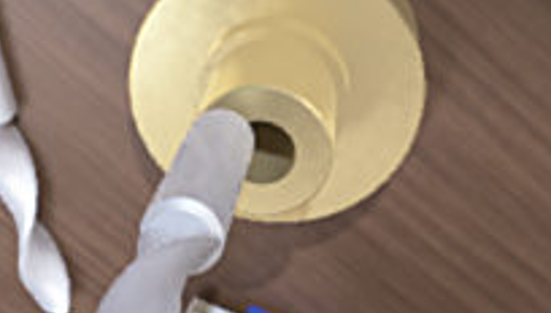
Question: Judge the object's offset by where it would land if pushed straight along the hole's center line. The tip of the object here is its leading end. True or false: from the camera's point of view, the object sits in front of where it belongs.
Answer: True

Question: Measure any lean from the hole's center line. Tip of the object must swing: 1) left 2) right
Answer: 1

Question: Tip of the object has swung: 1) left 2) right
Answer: 2

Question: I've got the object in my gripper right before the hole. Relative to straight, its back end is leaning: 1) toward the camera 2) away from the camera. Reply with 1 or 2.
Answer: 1

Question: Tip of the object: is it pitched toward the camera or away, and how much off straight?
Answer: Away, 5°

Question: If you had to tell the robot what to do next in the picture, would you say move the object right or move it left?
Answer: I'd say move it right.
